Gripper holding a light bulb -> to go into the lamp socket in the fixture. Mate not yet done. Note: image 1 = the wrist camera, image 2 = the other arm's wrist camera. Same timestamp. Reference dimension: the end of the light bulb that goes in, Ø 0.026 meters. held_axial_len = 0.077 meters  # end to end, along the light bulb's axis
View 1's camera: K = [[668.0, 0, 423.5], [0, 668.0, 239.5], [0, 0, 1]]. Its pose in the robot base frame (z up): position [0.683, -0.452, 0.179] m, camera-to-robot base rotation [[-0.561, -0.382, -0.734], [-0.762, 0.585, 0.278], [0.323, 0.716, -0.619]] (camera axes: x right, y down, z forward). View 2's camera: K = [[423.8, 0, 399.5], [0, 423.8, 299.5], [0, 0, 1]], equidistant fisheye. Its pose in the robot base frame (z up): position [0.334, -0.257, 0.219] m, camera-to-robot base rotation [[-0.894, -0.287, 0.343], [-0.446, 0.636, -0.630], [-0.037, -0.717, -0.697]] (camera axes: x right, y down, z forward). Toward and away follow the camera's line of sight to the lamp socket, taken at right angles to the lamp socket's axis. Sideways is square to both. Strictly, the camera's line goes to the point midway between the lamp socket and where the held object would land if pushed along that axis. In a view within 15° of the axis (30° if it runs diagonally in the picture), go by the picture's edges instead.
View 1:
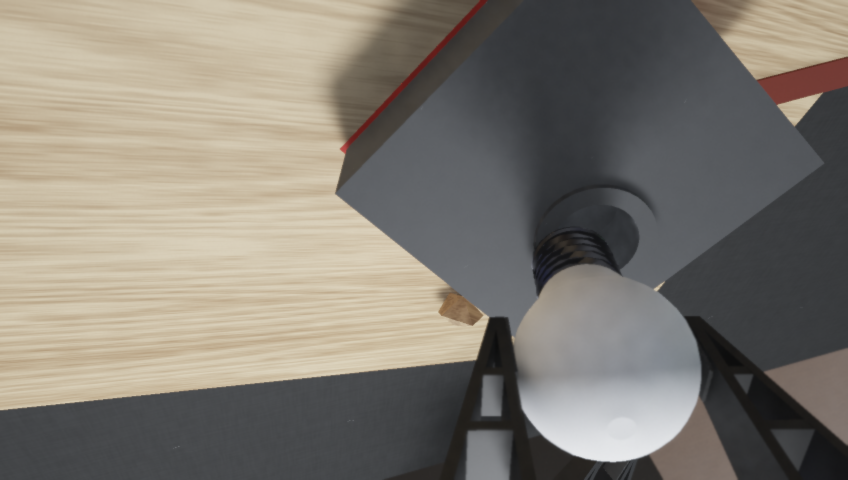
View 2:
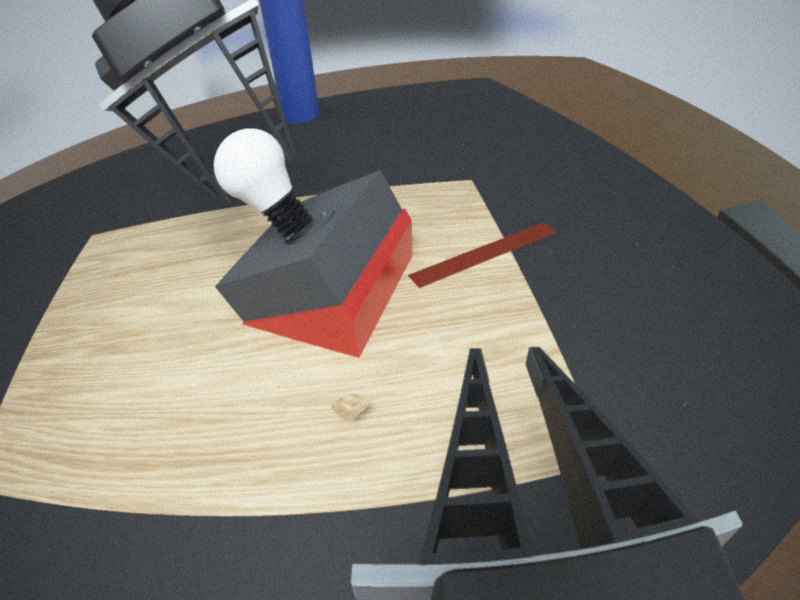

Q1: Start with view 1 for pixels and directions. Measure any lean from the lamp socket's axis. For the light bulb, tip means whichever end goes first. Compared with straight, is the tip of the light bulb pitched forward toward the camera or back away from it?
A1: The tip is pitched back away from the camera.
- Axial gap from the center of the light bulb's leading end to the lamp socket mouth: 1.1 mm
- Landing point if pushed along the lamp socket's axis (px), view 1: (570, 258)
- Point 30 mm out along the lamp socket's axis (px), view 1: (619, 297)
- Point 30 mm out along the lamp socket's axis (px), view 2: (283, 187)
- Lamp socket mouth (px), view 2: (308, 223)
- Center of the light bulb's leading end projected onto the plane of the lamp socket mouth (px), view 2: (300, 232)
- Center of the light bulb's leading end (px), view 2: (299, 230)
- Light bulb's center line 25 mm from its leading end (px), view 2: (276, 200)
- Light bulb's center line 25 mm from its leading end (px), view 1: (583, 302)
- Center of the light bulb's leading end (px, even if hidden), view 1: (571, 260)

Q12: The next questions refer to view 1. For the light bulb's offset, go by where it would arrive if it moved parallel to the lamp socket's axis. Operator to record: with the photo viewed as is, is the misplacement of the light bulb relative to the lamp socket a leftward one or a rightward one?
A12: Leftward

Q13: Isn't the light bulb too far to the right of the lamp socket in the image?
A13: No
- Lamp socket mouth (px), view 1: (596, 242)

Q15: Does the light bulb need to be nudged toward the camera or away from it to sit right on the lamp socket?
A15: Toward it

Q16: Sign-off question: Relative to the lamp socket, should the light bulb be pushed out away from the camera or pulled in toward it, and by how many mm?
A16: In toward the camera, 2.3 mm
